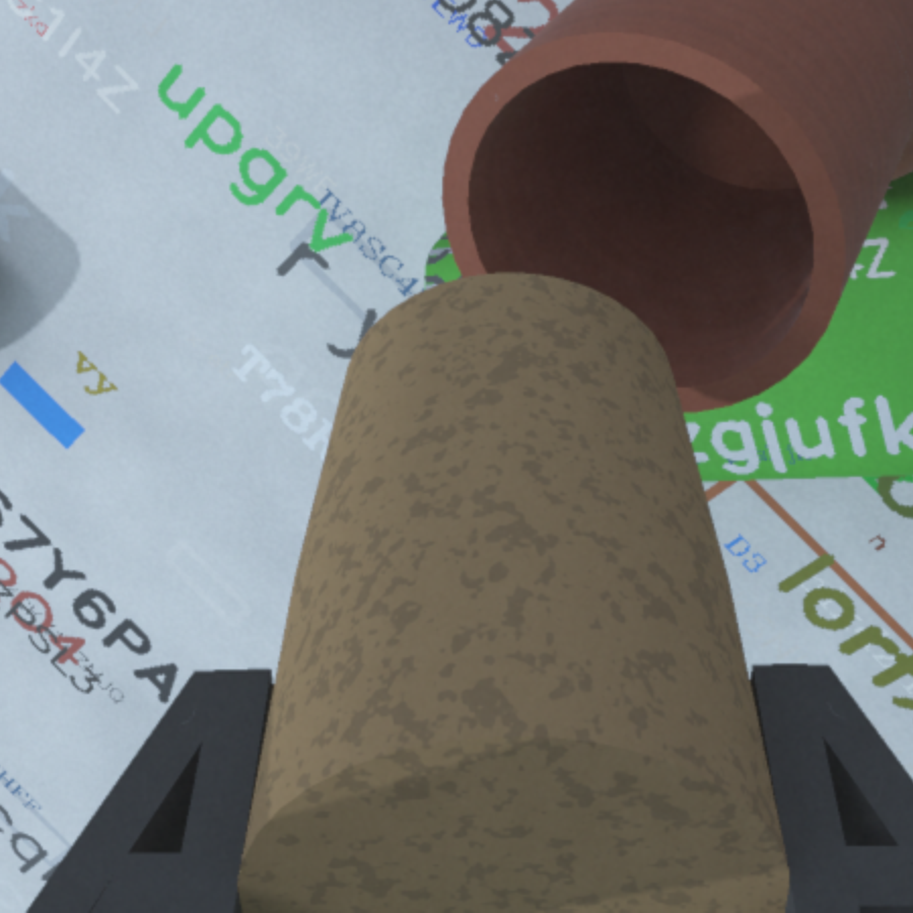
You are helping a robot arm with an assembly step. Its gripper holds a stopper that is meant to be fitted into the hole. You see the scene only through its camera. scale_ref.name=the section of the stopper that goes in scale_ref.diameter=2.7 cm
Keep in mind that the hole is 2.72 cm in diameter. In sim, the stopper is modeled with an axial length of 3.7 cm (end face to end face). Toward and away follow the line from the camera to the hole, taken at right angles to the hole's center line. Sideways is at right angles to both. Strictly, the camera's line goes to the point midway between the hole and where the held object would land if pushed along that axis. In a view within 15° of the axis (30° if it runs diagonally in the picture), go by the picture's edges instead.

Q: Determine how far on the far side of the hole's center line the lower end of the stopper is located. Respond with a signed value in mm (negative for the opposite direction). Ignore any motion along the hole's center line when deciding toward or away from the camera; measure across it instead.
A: +8.9
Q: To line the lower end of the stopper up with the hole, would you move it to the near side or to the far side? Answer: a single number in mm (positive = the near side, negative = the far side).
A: +8.9
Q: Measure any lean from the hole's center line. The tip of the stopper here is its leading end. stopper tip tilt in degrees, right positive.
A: -24
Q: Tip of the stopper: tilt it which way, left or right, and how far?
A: 24° to the right
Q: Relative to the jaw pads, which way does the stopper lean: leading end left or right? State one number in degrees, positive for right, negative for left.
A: 0
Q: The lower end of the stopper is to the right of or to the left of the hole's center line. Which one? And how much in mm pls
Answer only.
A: Left, 0.3 mm
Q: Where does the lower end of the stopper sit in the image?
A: [508, 400]
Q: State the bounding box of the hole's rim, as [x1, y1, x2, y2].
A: [469, 61, 813, 387]
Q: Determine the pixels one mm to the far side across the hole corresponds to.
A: 11.3
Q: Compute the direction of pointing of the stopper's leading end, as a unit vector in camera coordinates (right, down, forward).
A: [-0.01, -0.57, 0.82]
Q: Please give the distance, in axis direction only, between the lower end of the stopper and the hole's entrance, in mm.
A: 13.8 mm
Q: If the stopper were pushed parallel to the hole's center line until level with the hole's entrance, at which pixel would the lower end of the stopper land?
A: [575, 307]
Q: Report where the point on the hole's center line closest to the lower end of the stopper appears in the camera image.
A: [571, 320]
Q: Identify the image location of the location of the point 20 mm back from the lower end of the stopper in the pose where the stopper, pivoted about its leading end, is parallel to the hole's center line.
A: [384, 575]
